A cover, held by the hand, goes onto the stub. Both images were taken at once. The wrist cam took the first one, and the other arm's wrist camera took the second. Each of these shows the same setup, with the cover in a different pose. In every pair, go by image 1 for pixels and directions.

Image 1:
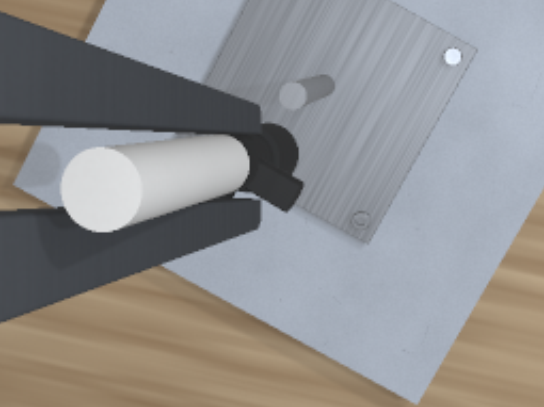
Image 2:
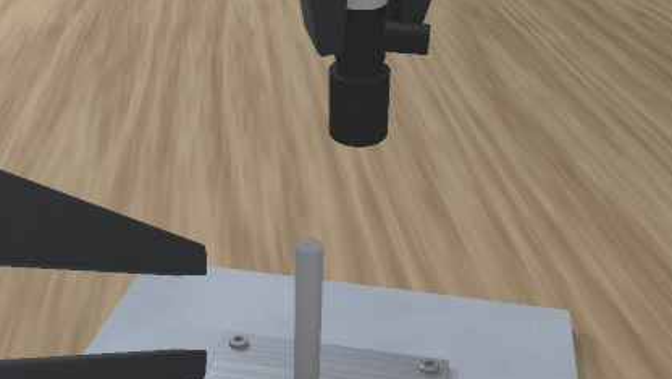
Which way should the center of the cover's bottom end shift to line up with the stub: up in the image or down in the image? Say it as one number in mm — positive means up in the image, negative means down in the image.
10.2

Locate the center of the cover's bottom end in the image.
x=268, y=153

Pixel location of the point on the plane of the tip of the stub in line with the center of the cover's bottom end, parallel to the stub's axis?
x=291, y=139

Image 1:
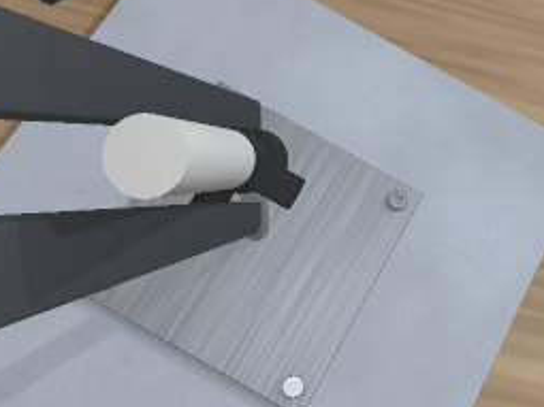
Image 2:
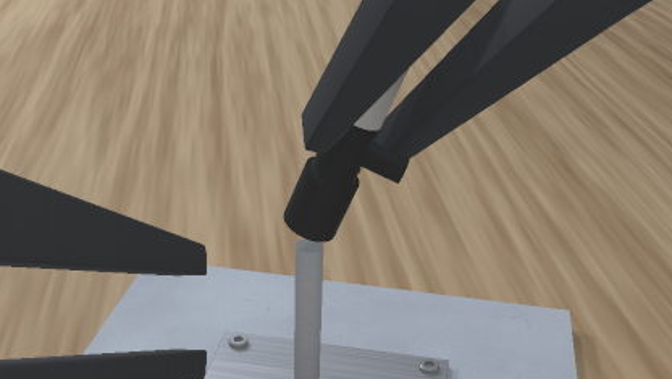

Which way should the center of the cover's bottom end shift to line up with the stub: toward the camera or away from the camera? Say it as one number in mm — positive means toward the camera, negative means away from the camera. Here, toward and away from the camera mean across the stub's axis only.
-0.3

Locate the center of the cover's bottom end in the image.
x=257, y=160

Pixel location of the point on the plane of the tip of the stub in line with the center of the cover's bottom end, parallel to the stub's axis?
x=257, y=167
